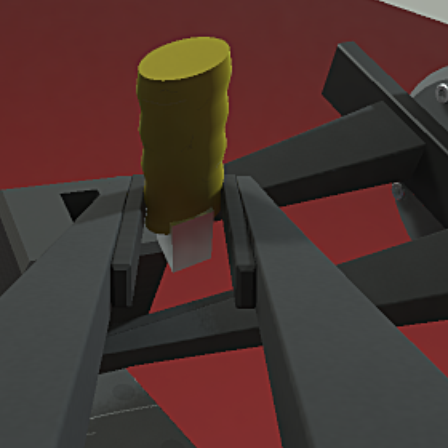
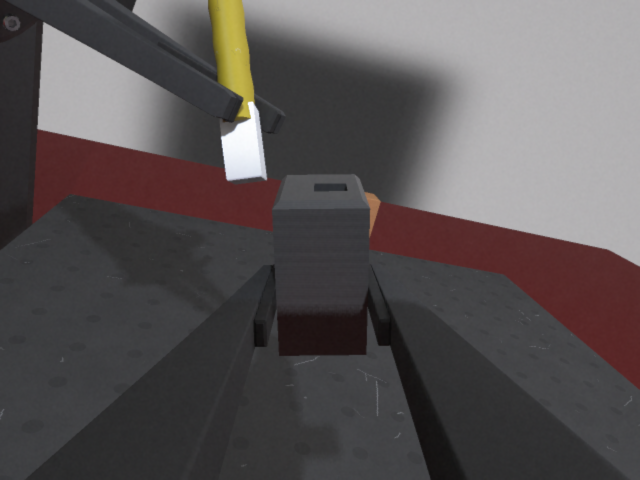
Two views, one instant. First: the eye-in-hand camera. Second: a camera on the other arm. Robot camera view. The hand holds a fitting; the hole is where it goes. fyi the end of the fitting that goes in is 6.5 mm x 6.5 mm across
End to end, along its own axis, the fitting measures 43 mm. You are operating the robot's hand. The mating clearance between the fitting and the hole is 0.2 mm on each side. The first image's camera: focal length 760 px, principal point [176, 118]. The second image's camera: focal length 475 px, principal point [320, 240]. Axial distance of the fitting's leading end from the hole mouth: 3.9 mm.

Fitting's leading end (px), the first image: [183, 249]
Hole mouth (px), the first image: [85, 205]
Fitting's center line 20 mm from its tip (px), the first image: [184, 175]
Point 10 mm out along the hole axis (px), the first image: [97, 160]
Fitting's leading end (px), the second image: [247, 180]
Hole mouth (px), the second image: [330, 187]
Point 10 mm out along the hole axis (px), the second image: [330, 139]
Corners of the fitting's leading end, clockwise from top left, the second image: [226, 180], [261, 176], [267, 180], [234, 184]
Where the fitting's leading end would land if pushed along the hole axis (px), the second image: [248, 200]
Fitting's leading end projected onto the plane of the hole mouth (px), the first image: [177, 266]

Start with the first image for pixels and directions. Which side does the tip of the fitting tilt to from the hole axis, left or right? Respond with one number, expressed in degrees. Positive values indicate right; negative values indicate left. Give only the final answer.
12.2

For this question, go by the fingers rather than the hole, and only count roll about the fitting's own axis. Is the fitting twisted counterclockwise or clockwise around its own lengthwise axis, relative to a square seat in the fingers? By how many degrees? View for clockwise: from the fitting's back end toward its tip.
23.5° counterclockwise

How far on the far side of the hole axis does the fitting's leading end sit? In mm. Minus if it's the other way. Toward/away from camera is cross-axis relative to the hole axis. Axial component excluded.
-7.1

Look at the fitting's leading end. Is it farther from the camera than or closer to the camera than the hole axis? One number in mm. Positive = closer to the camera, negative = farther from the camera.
7.1

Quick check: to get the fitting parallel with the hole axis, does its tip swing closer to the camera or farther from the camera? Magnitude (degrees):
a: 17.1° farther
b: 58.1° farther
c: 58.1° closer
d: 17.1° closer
d

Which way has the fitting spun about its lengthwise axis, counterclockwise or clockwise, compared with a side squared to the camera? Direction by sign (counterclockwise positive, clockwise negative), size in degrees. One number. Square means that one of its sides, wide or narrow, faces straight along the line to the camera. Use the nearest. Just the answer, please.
23.5

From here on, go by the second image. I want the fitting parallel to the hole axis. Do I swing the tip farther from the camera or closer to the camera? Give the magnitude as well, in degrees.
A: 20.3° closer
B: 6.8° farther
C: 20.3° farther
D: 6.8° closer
C
